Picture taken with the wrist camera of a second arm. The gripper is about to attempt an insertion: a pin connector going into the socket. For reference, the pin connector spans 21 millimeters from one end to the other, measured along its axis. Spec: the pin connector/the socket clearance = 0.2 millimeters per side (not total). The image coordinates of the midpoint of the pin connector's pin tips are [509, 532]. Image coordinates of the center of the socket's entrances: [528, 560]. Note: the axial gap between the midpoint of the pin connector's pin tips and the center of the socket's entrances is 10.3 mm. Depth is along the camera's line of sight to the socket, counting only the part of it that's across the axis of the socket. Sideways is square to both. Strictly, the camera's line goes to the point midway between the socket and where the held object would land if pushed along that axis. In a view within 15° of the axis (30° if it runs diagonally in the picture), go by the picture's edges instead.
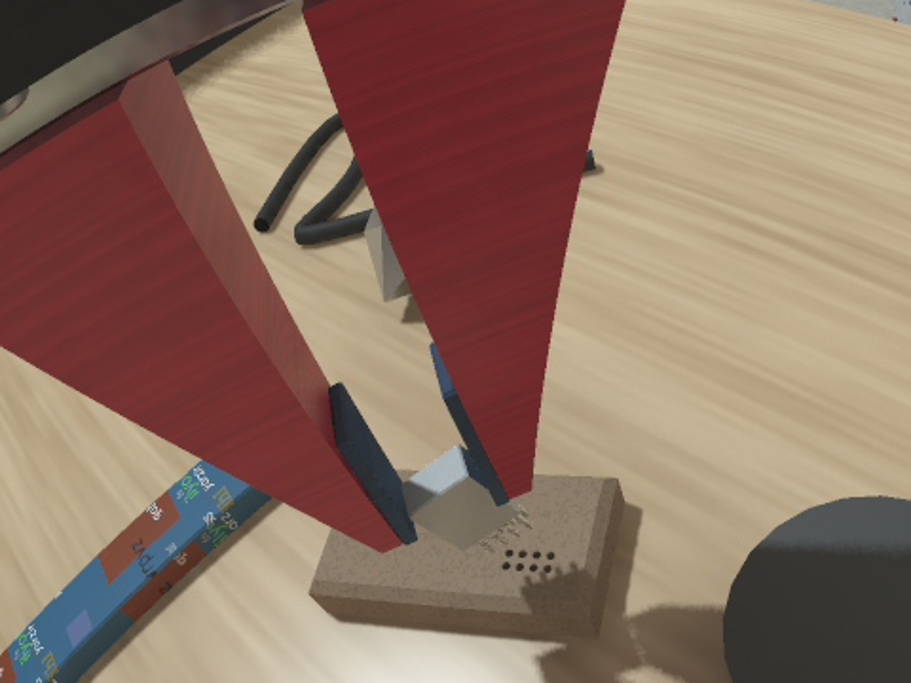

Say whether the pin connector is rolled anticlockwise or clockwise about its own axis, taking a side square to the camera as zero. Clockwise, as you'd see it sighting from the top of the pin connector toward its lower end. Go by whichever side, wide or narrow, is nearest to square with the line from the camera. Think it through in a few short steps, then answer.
Across its lower end, its midline runs from [489, 545] to [530, 518]
Square to the camera, that would run from [495, 554] to [524, 510]
So it's rolled about 30° clockwise
Answer: Clockwise
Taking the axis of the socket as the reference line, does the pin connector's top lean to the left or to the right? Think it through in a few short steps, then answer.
Lower end at [509, 532]
20 mm back along its center line: [436, 483]
If it were straight, that would be at [471, 457]
The difference has a component of 42.7 px to the left
At about 7.01 px/mm, that's 42.7 / 7.01 = 6.1 mm
Its top leans asin(6.1 / 20) = 18° that way, so its lower end points to the right
Answer: Left
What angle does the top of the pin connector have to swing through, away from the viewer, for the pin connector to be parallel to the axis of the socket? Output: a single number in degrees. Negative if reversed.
1
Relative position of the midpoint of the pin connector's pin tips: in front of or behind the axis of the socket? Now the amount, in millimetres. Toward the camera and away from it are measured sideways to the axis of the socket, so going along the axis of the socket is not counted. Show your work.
Lower end at [509, 532], socket at [528, 560]
Gap along the axis ≈ 10.3 mm
Pushed straight in, it lands at [526, 564]
Its miss has a component of 2.6 px toward the viewer
Scale that way ≈ 4.85 px/mm
Offset = 2.6 / 4.85 = 0.5 mm
Answer: 0.5 mm in front
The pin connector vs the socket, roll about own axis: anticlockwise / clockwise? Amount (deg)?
30° anticlockwise
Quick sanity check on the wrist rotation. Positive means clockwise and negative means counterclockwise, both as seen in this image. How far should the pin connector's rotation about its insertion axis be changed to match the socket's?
30°
